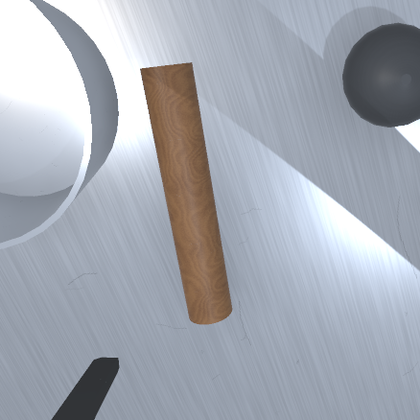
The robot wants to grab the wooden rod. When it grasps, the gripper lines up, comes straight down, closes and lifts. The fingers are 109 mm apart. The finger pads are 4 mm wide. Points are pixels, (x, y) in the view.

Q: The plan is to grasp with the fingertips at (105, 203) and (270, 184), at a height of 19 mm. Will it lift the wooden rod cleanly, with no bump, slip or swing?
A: Yes.
